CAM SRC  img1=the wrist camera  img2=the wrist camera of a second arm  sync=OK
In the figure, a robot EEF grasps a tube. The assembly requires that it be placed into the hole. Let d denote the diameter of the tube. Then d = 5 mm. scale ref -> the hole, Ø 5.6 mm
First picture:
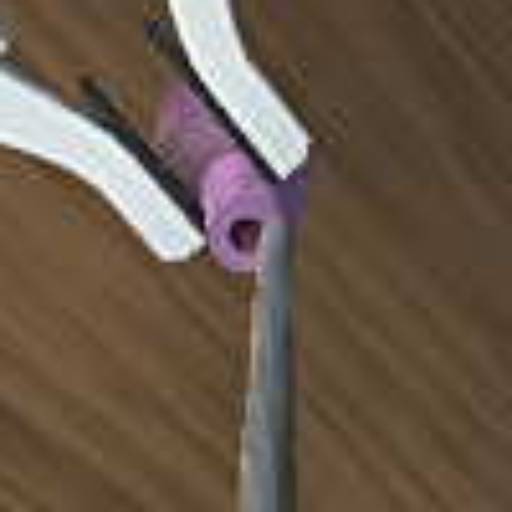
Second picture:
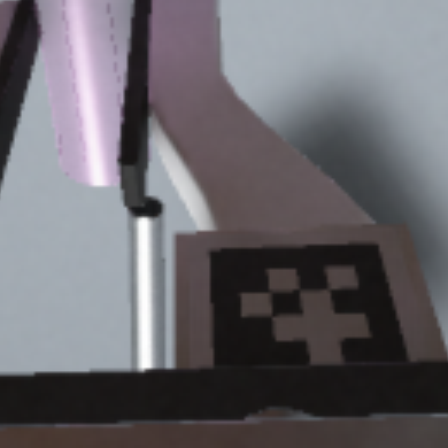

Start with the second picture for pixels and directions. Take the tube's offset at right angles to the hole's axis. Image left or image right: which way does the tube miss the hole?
Image right
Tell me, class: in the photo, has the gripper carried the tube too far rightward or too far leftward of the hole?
It has carried it too far rightward.
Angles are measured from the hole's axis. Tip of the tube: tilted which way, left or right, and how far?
5° to the right
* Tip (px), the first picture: (277, 236)
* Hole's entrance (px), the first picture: (246, 235)
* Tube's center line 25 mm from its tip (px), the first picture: (275, 288)
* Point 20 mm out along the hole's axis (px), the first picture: (254, 271)
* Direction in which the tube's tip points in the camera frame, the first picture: [-0.05, -0.45, 0.89]
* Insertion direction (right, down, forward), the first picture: [-0.14, -0.44, 0.89]
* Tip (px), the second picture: (146, 207)
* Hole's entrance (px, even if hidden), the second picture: (106, 157)
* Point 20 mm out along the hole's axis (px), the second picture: (121, 273)
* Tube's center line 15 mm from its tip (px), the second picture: (147, 293)
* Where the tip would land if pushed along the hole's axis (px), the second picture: (139, 152)
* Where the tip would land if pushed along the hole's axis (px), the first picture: (272, 220)
